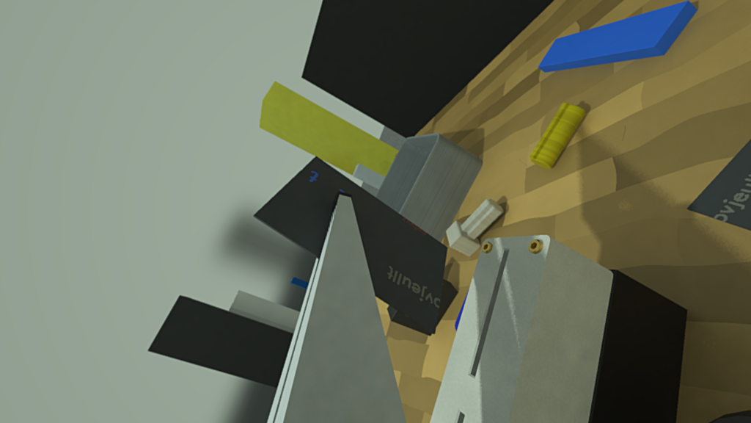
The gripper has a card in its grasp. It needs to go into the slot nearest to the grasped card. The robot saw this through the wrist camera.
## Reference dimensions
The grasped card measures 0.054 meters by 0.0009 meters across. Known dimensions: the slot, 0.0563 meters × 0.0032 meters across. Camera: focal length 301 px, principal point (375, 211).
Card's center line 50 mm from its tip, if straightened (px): (348, 243)

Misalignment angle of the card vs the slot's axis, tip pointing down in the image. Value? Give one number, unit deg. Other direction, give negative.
10

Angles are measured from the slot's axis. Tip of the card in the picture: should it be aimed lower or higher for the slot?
higher
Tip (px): (442, 284)

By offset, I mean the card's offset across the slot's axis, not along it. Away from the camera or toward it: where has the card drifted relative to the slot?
Away from it

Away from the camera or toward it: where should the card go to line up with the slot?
Toward it

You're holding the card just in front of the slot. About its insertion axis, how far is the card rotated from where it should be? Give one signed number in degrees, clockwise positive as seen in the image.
-35°
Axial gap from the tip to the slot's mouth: 17 mm
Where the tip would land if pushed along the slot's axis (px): (469, 296)

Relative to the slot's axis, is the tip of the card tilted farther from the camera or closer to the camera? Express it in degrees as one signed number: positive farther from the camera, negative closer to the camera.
-8

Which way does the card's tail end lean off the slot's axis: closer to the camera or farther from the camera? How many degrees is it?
Farther, 8°
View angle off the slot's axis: 49°
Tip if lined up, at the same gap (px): (459, 295)
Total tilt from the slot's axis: 12°
